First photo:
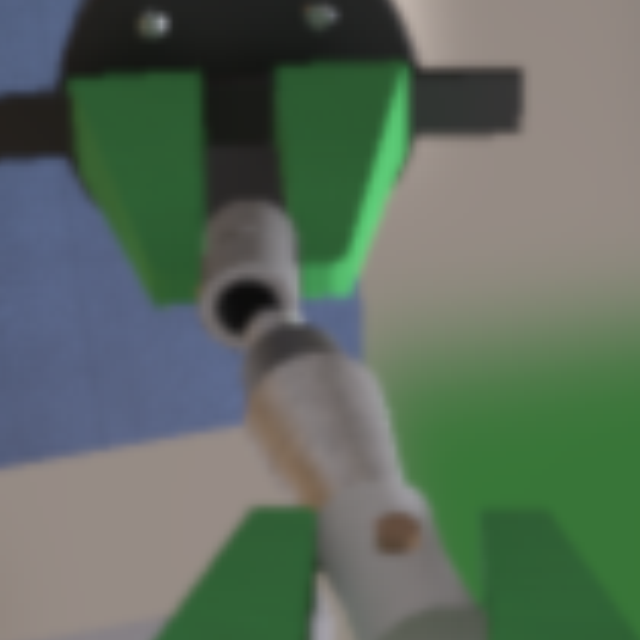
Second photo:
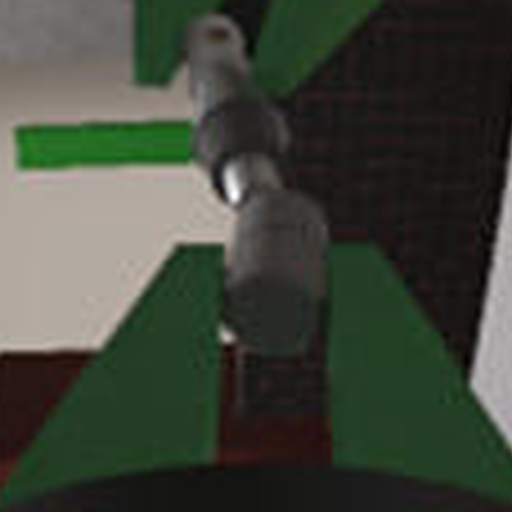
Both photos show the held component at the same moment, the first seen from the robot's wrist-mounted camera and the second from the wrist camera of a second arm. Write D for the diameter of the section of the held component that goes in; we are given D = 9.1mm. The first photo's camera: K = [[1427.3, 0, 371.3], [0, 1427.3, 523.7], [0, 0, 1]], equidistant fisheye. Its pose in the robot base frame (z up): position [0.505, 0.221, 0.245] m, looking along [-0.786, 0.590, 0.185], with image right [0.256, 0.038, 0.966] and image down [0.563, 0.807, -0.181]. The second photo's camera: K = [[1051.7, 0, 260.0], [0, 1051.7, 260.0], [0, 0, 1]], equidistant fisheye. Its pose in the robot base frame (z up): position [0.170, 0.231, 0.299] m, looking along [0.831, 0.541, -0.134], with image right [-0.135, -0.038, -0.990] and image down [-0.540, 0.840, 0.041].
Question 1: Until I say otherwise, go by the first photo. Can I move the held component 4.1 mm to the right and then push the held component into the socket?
No. That move goes the wrong way. Tilt the held component's back end 12.2 degrees to the left, pivoting on its tip. Shift the held component 4.1 mm to the left. Then guide it straight in.
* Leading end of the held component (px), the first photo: [275, 336]
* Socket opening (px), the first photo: [248, 308]
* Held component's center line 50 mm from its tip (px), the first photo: [368, 527]
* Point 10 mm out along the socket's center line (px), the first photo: [247, 339]
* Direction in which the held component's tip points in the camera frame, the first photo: [-0.27, -0.56, 0.79]
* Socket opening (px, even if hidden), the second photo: [280, 229]
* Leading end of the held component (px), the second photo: [259, 203]
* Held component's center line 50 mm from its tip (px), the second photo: [223, 86]
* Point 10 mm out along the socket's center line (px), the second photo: [283, 199]
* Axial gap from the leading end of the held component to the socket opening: 8.8 mm
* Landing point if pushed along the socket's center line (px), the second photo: [255, 230]
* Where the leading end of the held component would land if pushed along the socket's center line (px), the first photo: [275, 308]

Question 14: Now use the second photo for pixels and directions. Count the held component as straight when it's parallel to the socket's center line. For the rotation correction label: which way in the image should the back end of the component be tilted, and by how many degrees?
Right, 12.3°

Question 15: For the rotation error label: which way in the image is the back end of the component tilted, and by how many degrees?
Left, 12.3°

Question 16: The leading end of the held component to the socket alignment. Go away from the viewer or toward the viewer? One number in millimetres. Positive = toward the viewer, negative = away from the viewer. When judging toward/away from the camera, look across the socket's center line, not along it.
+0.6

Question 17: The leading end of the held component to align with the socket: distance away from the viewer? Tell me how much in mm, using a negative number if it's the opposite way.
-0.6
